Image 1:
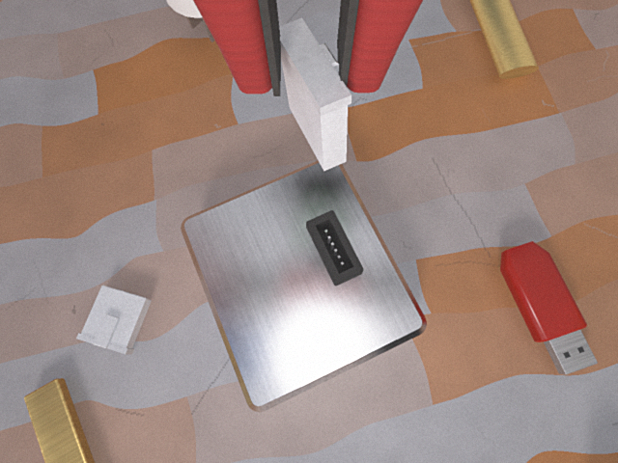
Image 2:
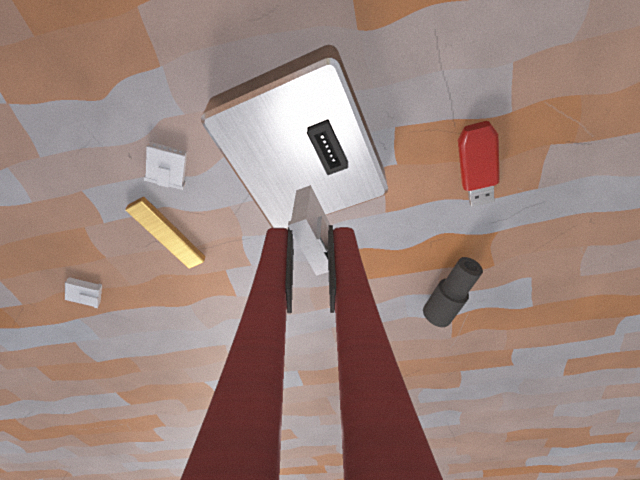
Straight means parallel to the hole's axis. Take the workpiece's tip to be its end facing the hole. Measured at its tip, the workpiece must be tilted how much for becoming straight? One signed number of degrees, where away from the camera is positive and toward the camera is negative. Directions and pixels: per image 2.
-5°
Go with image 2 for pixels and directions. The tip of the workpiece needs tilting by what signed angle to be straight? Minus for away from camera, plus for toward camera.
+5°
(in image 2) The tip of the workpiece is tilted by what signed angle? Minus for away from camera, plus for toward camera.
-5°
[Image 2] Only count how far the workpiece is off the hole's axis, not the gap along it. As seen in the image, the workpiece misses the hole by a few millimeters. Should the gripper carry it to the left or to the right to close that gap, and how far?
To the right, 4.7 mm
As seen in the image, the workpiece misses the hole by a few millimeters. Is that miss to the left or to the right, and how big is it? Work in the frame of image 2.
To the left, 4.7 mm
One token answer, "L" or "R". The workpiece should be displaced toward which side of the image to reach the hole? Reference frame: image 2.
R
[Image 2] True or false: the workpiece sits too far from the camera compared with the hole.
False
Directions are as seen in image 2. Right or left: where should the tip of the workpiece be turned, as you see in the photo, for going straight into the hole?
left
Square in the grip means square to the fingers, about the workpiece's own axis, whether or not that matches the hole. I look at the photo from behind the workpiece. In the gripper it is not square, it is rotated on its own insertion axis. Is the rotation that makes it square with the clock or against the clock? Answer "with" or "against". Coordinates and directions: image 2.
with
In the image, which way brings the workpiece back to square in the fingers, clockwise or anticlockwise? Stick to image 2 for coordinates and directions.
clockwise
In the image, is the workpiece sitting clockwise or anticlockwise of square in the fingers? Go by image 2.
anticlockwise
